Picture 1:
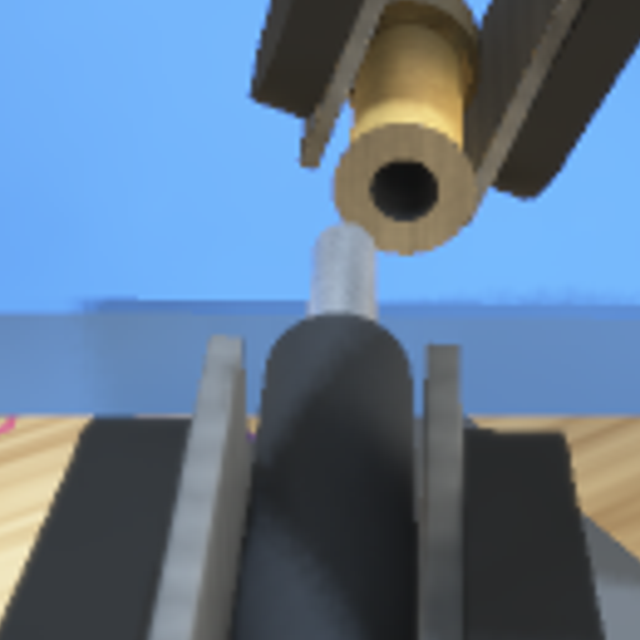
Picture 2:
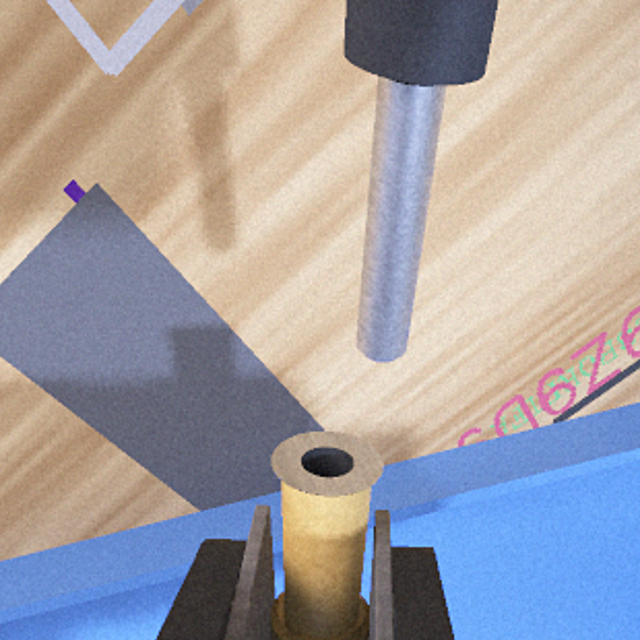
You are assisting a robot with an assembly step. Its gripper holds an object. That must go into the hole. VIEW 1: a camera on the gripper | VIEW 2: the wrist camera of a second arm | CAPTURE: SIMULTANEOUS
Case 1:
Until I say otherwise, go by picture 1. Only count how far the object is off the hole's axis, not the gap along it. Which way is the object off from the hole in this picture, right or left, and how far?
Left, 3.7 mm

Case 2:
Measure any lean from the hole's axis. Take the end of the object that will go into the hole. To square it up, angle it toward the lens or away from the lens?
Toward the lens

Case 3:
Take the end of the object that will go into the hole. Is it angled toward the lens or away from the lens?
Away from the lens

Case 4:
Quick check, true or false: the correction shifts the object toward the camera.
False

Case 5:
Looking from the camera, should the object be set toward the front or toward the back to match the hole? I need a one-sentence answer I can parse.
It should be set toward the back.

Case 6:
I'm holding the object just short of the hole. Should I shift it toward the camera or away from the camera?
I should shift it away from the camera.
